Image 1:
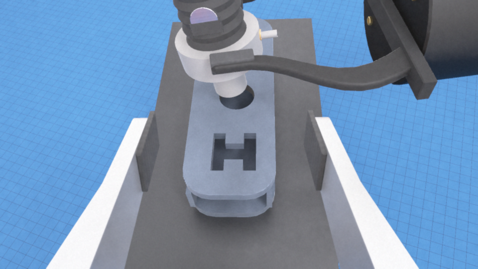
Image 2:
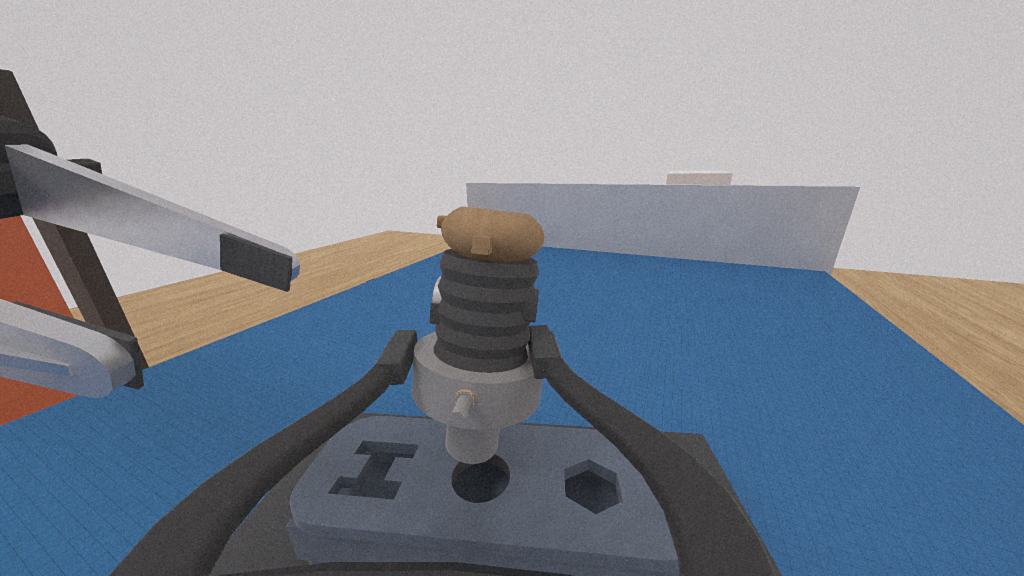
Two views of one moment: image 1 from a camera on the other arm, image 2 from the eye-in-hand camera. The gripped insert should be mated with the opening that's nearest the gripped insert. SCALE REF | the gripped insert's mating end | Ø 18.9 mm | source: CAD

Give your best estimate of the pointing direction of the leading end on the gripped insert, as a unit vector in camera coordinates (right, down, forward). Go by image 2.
[-0.11, 0.97, 0.23]
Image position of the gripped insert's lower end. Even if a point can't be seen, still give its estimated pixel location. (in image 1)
[231, 86]
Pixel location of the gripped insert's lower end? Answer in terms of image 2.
[471, 445]
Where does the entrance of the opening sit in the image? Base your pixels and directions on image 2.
[480, 475]
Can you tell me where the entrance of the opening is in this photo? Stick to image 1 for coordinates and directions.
[236, 95]
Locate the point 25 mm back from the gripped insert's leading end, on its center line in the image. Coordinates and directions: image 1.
[221, 51]
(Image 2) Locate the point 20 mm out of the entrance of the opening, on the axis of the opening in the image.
[478, 432]
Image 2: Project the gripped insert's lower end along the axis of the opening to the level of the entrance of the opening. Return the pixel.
[473, 469]
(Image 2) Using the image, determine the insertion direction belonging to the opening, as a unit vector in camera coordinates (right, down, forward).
[0.02, 0.93, 0.36]
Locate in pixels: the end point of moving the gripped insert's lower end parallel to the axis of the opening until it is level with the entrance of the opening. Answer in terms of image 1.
[232, 99]
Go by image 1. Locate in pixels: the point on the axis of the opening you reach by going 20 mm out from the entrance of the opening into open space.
[234, 72]
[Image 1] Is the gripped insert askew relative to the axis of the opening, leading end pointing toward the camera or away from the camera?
toward
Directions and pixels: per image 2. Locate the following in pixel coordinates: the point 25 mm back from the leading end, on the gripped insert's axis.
[477, 383]
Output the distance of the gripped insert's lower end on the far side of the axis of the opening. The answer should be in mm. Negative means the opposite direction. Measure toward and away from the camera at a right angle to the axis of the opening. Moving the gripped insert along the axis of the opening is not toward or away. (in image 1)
-3.0
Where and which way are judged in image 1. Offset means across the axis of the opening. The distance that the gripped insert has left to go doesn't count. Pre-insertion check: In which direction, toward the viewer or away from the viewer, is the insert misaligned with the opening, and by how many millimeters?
Toward the viewer, 3.0 mm
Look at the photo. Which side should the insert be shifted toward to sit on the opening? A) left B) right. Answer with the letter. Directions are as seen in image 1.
B
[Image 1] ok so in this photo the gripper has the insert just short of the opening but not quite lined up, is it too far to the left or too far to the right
too far to the left
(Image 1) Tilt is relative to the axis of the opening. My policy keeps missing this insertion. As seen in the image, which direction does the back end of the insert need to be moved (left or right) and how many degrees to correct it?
Right, 7 degrees
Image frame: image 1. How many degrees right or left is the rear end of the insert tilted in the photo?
7° left.
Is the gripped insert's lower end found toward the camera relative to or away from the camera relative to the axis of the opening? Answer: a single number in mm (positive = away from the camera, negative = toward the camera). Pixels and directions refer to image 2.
+3.0
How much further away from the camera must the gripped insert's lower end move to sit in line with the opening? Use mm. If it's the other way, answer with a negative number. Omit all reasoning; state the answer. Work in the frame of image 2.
-3.0
